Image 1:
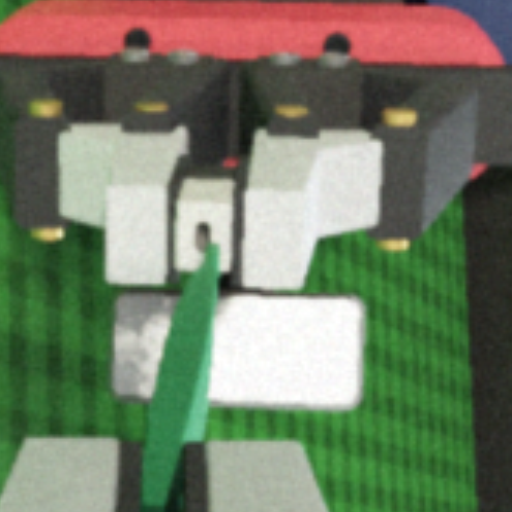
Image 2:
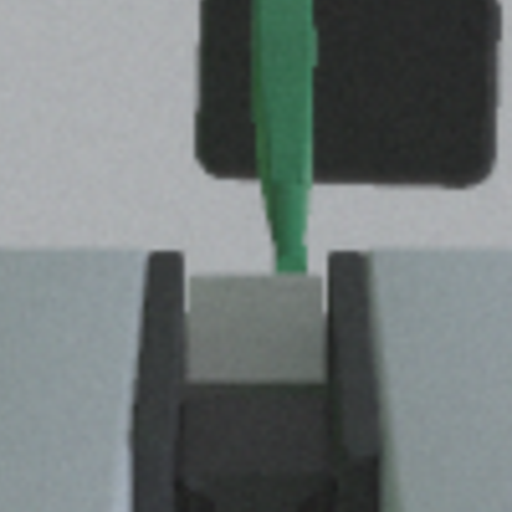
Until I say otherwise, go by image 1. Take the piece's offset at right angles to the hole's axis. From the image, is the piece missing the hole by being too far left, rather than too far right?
No
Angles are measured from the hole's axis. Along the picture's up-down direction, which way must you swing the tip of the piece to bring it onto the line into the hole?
Upward
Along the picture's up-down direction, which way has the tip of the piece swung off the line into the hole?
Downward
